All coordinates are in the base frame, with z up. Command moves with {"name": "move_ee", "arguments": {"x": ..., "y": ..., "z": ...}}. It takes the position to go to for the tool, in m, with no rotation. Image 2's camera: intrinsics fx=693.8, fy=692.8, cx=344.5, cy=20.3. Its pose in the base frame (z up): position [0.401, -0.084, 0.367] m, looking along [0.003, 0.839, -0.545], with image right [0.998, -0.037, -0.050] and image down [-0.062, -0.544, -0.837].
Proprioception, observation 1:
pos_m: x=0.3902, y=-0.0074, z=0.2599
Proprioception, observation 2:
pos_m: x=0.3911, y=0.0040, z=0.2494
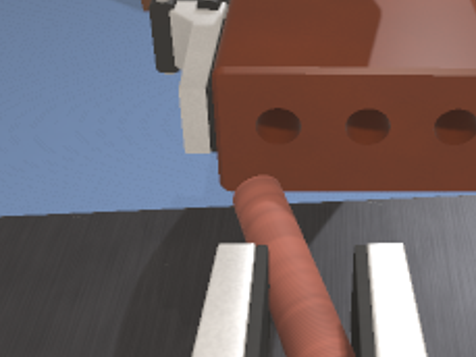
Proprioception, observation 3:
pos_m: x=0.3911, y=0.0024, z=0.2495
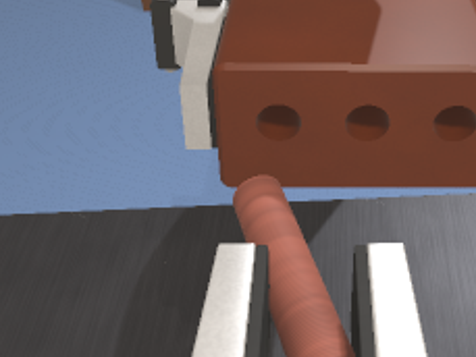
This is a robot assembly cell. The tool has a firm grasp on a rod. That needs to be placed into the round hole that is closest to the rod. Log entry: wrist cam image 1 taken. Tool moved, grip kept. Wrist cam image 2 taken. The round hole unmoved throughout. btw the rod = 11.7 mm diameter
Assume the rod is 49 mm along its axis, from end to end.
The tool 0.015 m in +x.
{"name": "move_ee", "arguments": {"x": 0.4061, "y": 0.0024, "z": 0.2495}}
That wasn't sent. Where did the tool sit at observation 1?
x=0.3902, y=-0.0074, z=0.2599
